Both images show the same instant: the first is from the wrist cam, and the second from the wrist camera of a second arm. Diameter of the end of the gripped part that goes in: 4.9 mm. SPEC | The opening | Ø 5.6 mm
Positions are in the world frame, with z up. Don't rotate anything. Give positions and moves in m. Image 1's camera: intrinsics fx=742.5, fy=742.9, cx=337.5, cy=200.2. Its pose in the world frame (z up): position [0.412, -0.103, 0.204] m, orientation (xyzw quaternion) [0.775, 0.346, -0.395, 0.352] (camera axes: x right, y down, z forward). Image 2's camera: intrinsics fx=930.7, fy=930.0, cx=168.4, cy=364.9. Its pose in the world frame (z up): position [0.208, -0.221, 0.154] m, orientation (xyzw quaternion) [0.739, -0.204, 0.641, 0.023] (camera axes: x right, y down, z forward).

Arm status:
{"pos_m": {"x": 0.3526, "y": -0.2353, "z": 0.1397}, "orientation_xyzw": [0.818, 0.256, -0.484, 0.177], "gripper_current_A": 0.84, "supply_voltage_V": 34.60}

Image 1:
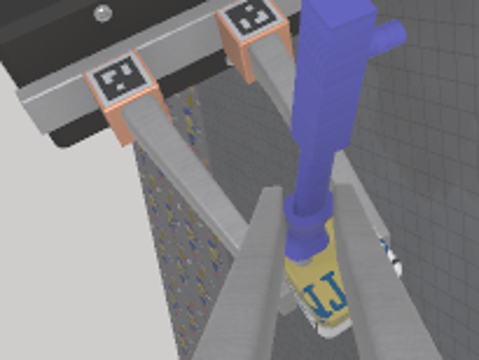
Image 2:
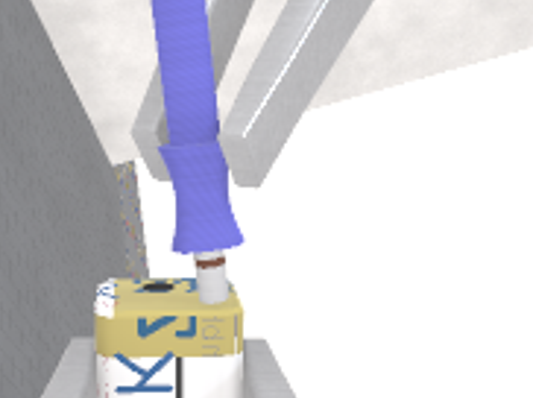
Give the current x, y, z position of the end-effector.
{"x": 0.3526, "y": -0.2353, "z": 0.1397}
